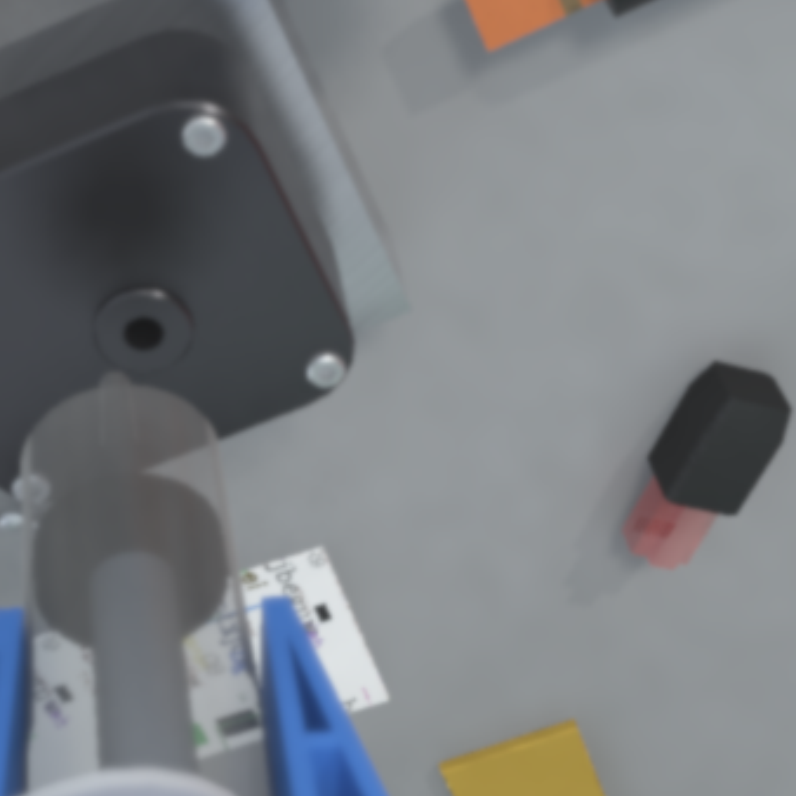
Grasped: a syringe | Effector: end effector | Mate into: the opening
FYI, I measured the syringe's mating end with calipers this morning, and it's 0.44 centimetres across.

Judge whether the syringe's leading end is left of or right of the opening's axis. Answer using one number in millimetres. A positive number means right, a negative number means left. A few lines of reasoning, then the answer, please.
Tip at (114, 383), opening at (143, 333)
Gap along the axis ≈ 10.6 mm
Pushed straight in, it lands at (114, 334)
Its miss has a component of 29.3 px left
Scale that way ≈ 7.83 px/mm
Offset = 29.3 / 7.83 = 3.7 mm
Answer: -3.7
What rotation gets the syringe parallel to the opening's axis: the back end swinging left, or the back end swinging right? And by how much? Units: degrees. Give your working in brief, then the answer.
Tip at (114, 383)
50 mm back along its center line: (141, 683)
If it were straight, that would be at (116, 685)
The difference has a component of 24.5 px right
At about 10.32 px/mm, that's 24.5 / 10.32 = 2.4 mm
Its back end leans asin(2.4 / 50) = 3° that way, so its tip points left
Answer: left, 3°
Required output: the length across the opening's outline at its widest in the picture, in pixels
41 px
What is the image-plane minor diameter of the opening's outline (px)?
34 px
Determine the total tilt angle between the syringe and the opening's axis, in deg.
3°
